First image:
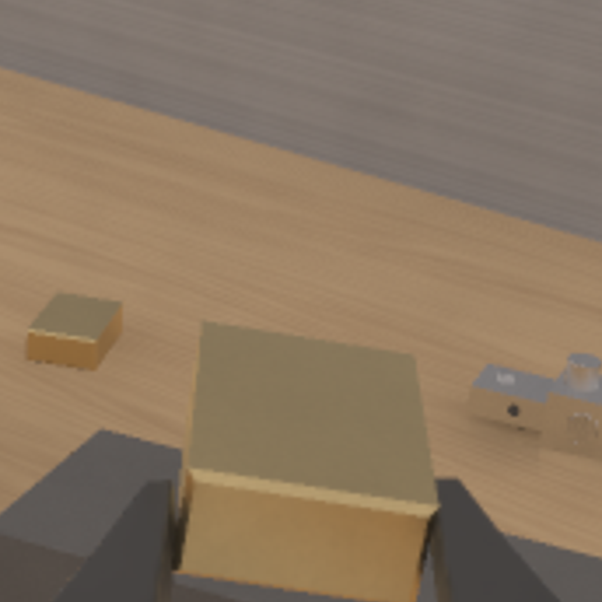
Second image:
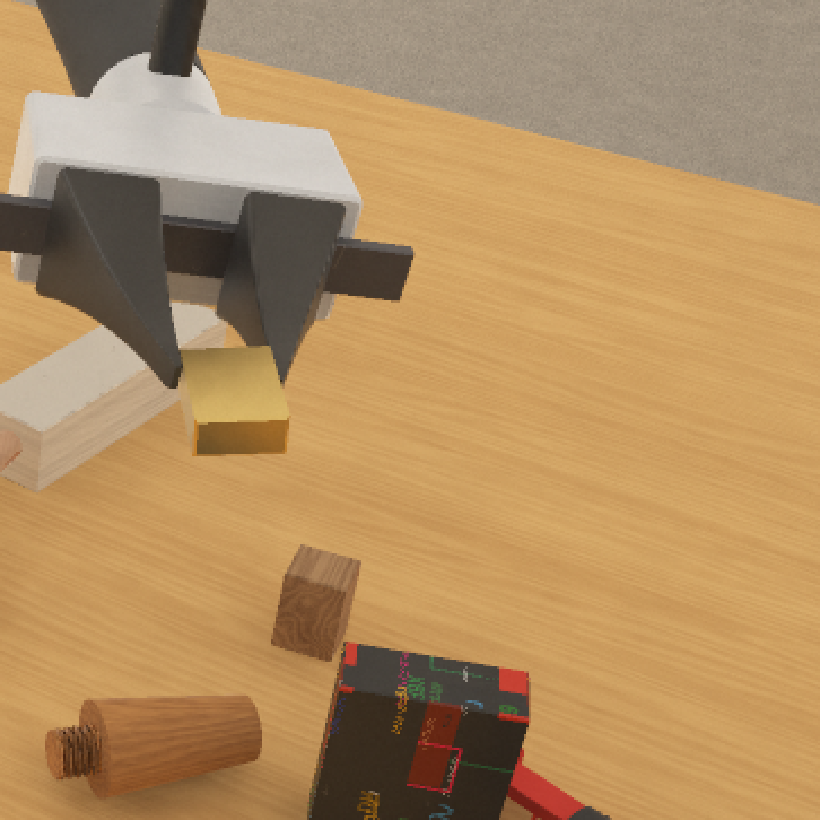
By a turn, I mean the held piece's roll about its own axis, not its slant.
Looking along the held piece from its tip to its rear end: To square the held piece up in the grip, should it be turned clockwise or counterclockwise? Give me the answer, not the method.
Clockwise
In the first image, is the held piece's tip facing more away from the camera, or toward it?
Away
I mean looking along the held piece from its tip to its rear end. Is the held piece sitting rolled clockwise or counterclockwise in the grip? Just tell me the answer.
Counterclockwise
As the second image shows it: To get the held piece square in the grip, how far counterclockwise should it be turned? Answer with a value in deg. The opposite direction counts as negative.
-11
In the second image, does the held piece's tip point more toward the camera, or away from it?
Toward
